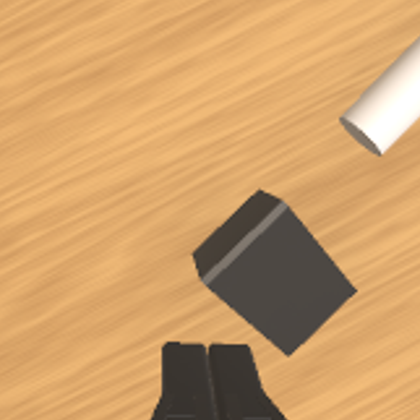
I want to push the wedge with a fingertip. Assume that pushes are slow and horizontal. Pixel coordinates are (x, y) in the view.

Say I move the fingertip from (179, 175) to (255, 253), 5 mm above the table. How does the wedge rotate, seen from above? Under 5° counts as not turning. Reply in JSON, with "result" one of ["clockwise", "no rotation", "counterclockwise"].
{"result": "no rotation"}
